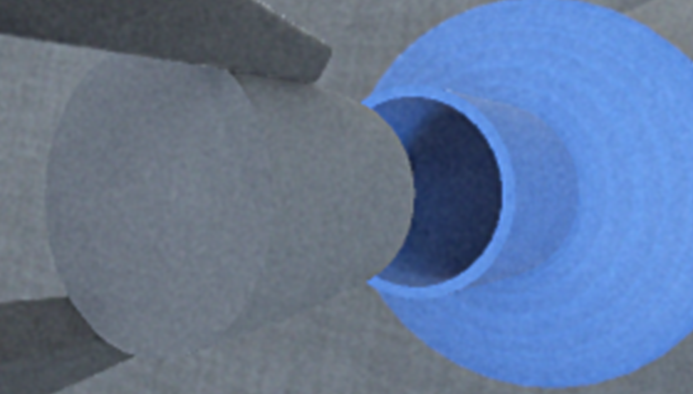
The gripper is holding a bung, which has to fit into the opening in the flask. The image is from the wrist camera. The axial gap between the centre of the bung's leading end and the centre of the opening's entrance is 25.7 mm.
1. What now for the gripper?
It's lined up and straight, so guide it straight in.
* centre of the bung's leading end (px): x=324, y=192
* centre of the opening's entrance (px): x=408, y=190
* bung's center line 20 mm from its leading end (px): x=232, y=194
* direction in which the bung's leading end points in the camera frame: [0.62, 0.05, 0.78]
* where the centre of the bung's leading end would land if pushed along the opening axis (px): x=408, y=190
